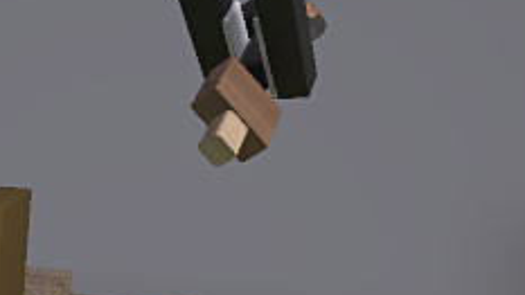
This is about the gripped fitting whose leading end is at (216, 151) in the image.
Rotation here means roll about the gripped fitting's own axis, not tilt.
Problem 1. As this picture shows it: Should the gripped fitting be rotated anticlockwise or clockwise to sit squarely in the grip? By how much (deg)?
28° clockwise

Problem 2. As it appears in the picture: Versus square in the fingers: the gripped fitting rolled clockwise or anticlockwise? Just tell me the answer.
Anticlockwise
